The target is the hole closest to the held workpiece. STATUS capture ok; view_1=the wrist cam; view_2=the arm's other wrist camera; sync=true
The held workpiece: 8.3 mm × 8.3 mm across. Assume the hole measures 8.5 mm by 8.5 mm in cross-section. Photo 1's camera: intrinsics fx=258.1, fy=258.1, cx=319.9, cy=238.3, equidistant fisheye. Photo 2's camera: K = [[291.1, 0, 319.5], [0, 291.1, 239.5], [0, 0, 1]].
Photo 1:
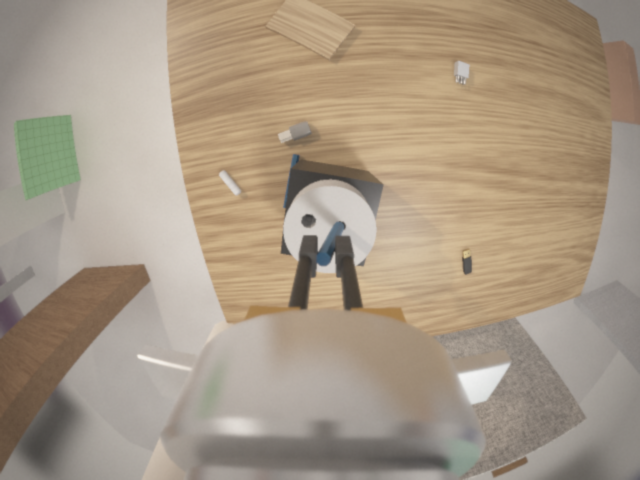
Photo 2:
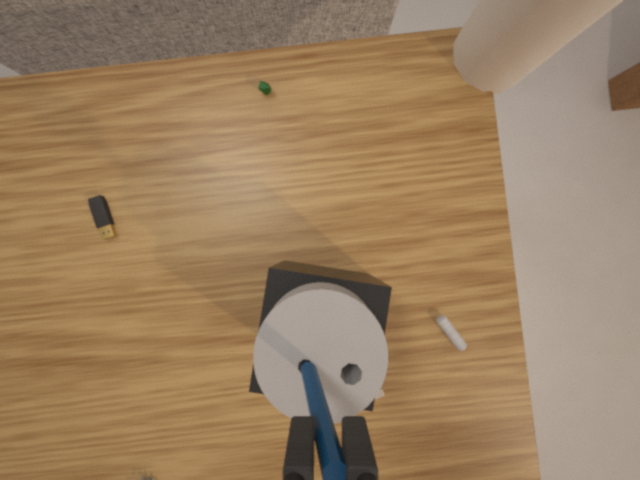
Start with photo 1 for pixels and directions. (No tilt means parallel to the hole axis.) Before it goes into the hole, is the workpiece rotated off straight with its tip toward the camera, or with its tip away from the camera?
It's rotated with its tip away from the camera.
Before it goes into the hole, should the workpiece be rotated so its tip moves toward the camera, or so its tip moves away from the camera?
It should be rotated so its tip moves toward the camera.
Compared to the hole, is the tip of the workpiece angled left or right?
Right.
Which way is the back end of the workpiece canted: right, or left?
It's canted left.
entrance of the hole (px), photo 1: (340, 226)
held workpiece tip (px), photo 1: (338, 226)
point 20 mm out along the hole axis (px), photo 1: (341, 235)
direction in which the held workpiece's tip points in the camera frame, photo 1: [0.19, -0.31, 0.93]
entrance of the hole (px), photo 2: (305, 366)
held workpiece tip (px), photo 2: (308, 369)
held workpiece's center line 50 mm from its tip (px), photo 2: (324, 432)
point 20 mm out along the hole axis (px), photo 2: (303, 383)
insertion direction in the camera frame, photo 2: [0.00, 0.01, 1.00]
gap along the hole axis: 2.0 mm
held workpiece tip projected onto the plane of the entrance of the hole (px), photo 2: (308, 367)
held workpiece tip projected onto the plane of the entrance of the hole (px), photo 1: (338, 225)
